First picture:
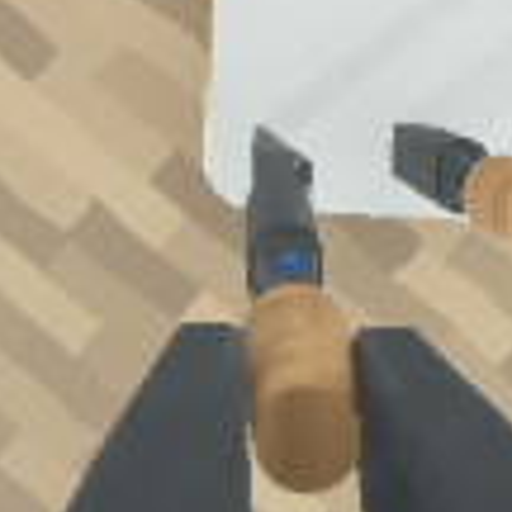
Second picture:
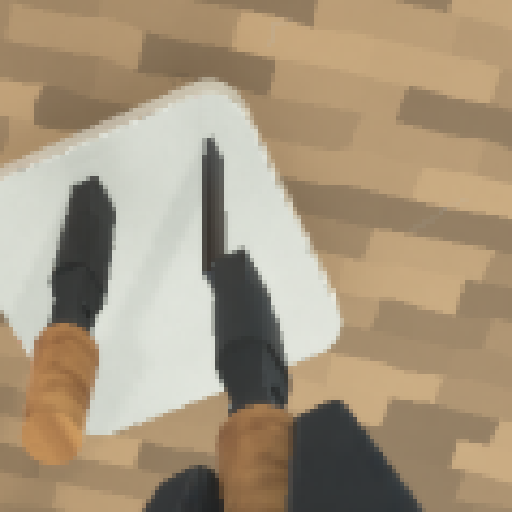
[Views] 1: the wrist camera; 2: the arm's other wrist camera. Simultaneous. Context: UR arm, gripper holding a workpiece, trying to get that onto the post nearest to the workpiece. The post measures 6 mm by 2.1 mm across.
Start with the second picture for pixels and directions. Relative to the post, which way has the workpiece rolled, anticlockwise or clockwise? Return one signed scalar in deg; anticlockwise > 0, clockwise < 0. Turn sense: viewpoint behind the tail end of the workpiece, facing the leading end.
3
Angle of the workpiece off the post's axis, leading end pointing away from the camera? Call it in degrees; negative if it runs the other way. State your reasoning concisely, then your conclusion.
Leading end at [240, 278]
50 mm back along its center line: [255, 393]
If it were straight, that would be at [248, 441]
The difference has a component of 45.3 px nearer to the camera
At about 5.85 px/mm, that's 45.3 / 5.85 = 7.7 mm
Its tail end leans asin(7.7 / 50) = 9° that way, so its leading end points further from the camera
Final answer: 9
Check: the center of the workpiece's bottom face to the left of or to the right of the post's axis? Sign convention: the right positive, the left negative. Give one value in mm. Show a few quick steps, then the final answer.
Leading end at [240, 278], post at [214, 285]
Gap along the axis ≈ 2.0 mm
Pushed straight on, it lands at [240, 273]
Its miss has a component of 26.1 px to the right
Scale that way ≈ 5.58 px/mm
Offset = 26.1 / 5.58 = 4.7 mm
Final answer: 4.7
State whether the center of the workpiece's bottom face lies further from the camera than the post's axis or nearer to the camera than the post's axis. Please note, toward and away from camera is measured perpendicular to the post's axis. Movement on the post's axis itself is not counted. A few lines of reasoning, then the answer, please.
Leading end at [240, 278], post at [214, 285]
Gap along the axis ≈ 2.0 mm
Pushed straight on, it lands at [240, 273]
Its miss has a component of 11.8 px nearer to the camera
Scale that way ≈ 4.93 px/mm
Offset = 11.8 / 4.93 = 2.4 mm
Final answer: nearer
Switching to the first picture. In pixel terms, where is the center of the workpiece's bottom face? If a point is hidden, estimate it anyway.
[273, 184]
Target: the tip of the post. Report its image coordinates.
[305, 182]
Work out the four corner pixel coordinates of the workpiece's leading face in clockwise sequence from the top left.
[252, 150], [296, 151], [294, 218], [250, 217]
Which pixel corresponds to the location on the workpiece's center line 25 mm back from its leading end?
[279, 230]
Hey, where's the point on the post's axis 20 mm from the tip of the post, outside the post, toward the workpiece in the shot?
[326, 199]
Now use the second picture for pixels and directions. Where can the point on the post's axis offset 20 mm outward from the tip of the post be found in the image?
[215, 342]
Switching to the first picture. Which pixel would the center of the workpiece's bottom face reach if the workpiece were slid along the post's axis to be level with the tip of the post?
[271, 182]
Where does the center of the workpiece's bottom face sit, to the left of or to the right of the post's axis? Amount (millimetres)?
left, 5.3 mm
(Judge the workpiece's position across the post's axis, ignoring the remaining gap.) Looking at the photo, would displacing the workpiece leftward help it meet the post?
No
